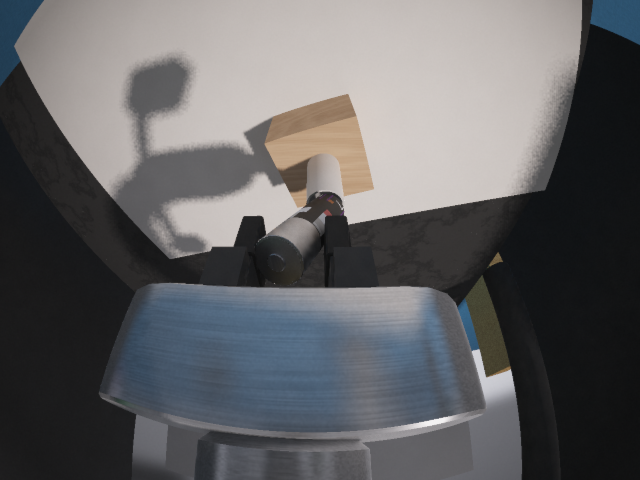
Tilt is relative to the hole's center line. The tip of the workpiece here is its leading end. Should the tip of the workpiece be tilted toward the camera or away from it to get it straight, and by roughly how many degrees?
Toward the camera, 28.4°
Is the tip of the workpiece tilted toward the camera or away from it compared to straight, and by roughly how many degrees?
Away from the camera, 28.4°
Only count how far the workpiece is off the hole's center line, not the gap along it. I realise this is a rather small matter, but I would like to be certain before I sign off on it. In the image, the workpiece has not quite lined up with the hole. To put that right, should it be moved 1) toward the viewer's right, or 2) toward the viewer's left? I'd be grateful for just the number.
2
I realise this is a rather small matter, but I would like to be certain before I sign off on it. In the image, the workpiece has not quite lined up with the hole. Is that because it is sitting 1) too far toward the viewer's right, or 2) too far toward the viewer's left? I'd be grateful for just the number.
1
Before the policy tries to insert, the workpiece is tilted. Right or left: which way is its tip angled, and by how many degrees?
Right, 16.4 degrees
